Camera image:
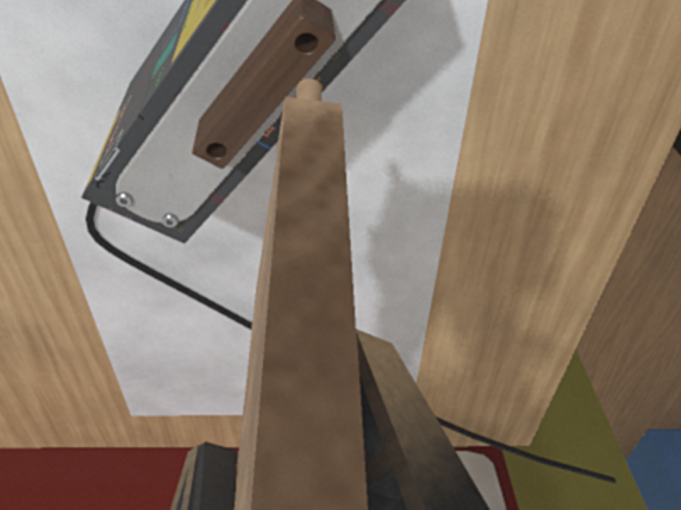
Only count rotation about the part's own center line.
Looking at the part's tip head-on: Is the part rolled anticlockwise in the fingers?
No
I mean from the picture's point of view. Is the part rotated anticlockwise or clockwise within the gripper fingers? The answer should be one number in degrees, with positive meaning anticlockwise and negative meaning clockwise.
28.1
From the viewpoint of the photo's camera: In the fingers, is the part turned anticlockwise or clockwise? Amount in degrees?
28.1 deg anticlockwise
